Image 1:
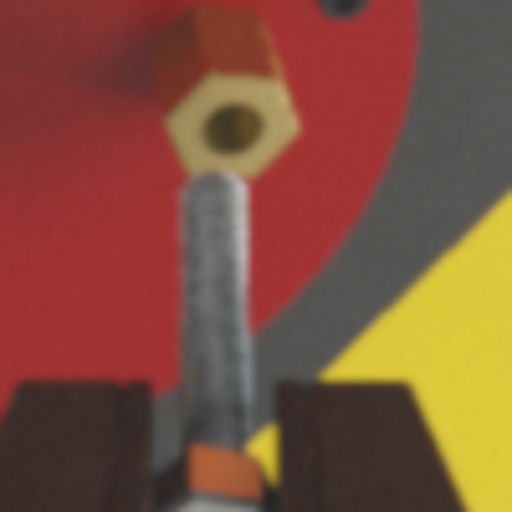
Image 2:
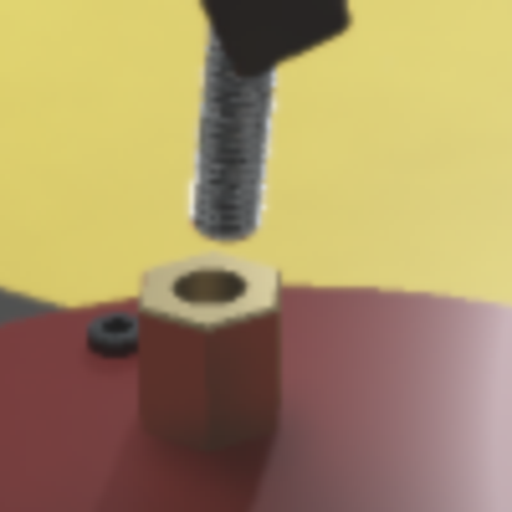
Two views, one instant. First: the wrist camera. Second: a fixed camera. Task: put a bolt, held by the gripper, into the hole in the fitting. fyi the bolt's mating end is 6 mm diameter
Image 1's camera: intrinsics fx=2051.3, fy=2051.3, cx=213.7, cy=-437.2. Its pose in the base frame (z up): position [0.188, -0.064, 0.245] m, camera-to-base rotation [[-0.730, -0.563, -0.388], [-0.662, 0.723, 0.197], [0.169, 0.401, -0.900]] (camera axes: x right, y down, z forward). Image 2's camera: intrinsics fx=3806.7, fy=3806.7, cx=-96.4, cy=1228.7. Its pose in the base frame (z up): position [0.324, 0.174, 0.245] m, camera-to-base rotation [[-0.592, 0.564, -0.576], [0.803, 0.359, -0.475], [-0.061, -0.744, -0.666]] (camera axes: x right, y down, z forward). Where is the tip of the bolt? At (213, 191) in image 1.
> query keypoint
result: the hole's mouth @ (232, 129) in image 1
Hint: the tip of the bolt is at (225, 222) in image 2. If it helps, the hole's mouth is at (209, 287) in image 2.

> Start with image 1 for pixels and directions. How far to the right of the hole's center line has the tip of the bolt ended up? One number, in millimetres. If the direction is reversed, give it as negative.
-3.2

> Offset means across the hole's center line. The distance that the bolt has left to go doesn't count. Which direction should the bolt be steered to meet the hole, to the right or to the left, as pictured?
It should be steered to the right.
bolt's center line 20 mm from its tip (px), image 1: (213, 363)
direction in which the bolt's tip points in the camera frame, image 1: [0.00, -0.46, 0.89]
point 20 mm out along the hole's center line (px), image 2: (207, 62)
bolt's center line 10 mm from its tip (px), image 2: (235, 119)
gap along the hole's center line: 7.4 mm
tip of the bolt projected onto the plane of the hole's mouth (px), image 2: (225, 303)
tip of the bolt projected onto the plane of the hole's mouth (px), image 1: (201, 139)
